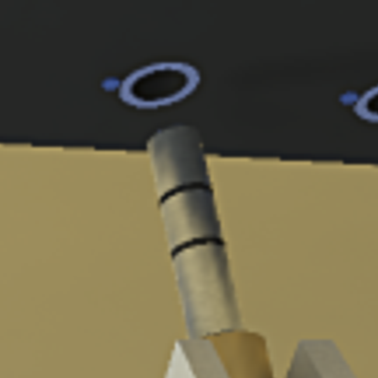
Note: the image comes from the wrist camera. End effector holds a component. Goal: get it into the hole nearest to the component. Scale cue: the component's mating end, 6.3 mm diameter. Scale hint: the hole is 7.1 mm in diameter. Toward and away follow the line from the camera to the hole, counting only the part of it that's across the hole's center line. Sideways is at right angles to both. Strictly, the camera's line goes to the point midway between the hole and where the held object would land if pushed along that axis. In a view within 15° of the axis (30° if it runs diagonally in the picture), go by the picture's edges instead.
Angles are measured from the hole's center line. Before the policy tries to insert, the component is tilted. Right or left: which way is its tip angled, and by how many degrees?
Left, 3.2 degrees
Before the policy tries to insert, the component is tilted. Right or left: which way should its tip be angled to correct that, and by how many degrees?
Right, 3.2 degrees
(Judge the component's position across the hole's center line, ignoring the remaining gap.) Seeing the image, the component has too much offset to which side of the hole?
The right
